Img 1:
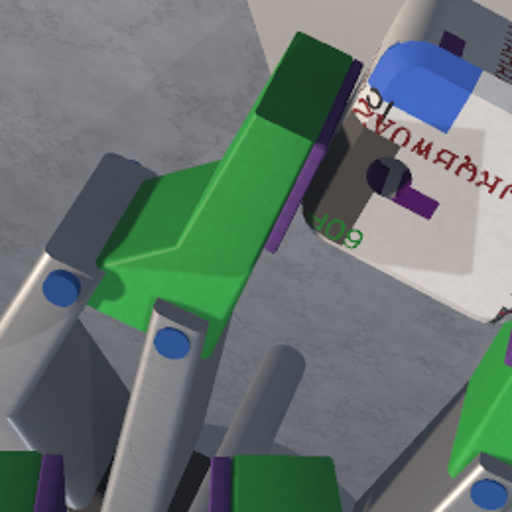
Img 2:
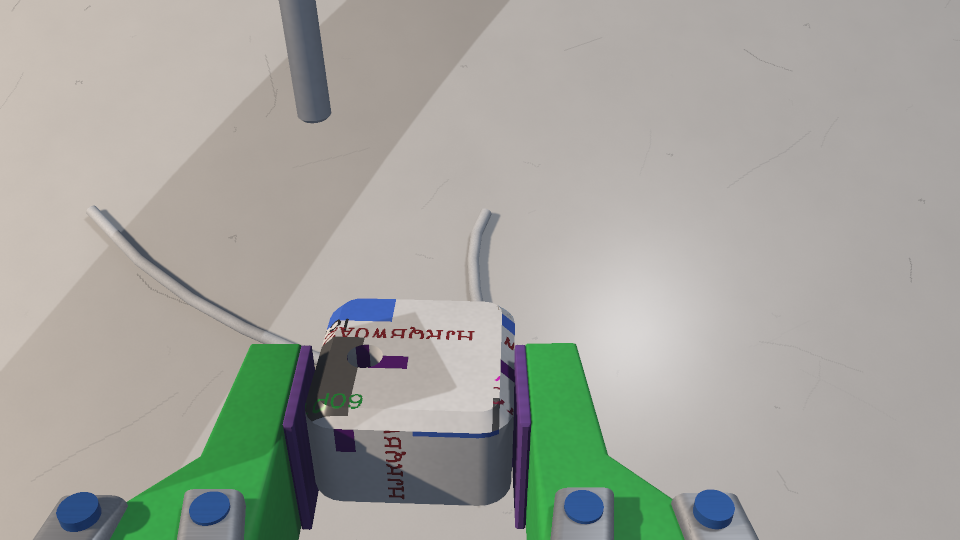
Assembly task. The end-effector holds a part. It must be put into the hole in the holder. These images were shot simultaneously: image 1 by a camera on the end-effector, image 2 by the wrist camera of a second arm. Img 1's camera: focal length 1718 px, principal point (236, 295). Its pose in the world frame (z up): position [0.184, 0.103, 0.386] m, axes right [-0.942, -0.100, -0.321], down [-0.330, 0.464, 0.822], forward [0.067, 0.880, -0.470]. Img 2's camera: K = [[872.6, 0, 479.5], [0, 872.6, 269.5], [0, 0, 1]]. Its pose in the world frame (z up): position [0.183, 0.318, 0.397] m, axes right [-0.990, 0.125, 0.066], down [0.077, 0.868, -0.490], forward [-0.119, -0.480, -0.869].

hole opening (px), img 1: (389, 177)
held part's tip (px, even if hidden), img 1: (286, 359)
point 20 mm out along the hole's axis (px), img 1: (355, 270)
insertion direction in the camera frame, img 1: [0.25, -0.54, 0.81]
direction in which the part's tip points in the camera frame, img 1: [0.27, -0.50, 0.82]
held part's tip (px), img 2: (315, 118)
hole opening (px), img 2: (364, 356)
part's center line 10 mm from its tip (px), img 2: (302, 37)
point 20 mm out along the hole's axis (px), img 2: (354, 241)
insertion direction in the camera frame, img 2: [0.00, 0.82, 0.57]
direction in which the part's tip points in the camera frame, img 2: [0.04, 0.83, 0.55]
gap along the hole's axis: 38.2 mm
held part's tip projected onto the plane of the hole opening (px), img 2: (342, 358)
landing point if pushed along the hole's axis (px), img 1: (361, 168)
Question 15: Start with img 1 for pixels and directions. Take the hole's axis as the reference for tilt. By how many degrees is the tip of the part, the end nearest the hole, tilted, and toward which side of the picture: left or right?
2° to the right
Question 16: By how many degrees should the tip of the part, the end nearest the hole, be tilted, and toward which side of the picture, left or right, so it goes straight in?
2° to the left
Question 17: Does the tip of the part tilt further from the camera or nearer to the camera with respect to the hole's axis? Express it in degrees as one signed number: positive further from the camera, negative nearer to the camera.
+1
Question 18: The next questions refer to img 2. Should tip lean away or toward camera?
away
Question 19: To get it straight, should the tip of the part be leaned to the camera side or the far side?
Lean it 2° to the far side.
